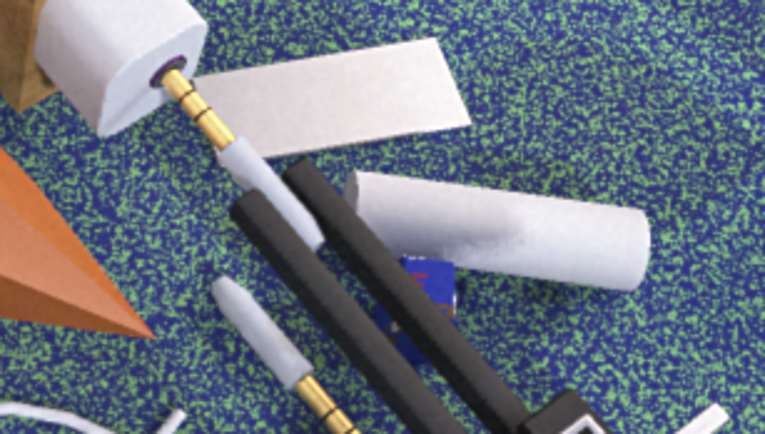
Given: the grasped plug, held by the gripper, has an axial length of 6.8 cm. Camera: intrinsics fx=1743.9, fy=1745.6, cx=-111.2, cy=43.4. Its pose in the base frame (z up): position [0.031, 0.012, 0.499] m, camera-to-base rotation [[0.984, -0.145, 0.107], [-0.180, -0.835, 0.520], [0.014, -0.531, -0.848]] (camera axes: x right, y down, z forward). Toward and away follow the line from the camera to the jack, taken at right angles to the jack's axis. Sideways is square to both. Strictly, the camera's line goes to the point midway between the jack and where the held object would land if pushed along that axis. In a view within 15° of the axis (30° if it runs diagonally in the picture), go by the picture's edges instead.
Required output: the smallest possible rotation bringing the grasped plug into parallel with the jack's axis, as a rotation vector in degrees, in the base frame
[-2, -1, 0]
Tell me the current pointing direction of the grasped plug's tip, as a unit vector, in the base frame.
[-0.40, 0.91, 0.03]
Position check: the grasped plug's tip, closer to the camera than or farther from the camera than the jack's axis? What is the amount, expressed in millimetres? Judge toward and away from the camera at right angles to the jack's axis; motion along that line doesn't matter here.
Hard to tell from this view: somewhere between 4.0 mm closer and 6.0 mm farther. A closer look or another angle would help.
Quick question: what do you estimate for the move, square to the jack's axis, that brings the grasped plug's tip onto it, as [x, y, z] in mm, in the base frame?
[0.9, 0.4, -0.7]
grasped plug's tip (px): (167, 74)
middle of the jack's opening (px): (169, 73)
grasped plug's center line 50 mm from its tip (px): (274, 199)
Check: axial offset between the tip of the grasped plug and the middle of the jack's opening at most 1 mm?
yes
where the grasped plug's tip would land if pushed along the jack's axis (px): (167, 73)
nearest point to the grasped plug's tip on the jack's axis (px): (169, 74)
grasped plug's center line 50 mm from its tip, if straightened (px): (276, 197)
